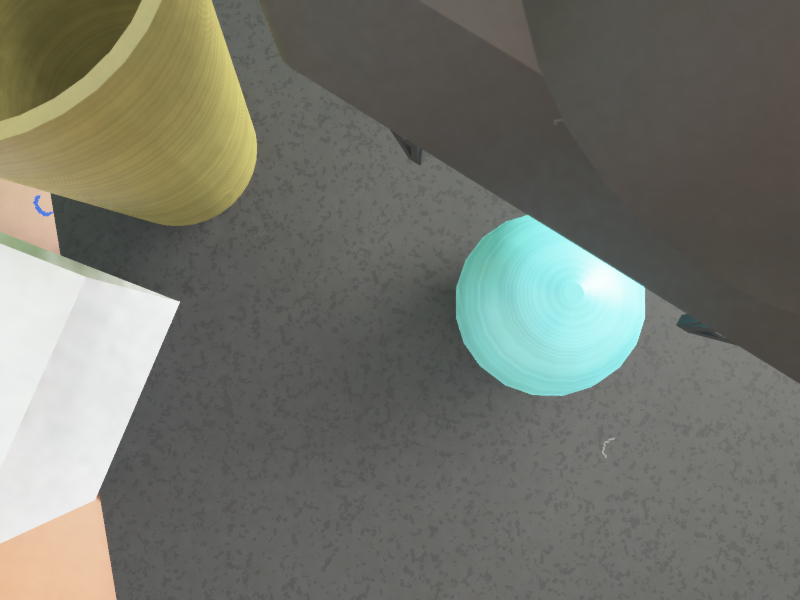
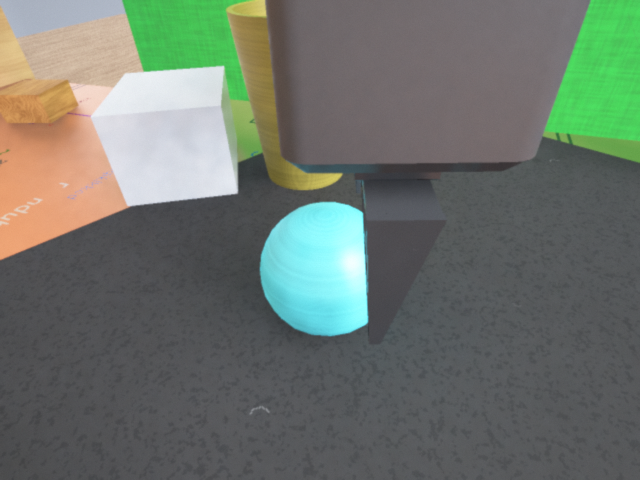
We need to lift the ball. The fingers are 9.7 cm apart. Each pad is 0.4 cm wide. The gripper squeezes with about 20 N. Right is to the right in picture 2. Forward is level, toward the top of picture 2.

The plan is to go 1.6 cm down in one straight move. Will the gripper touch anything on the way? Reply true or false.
false
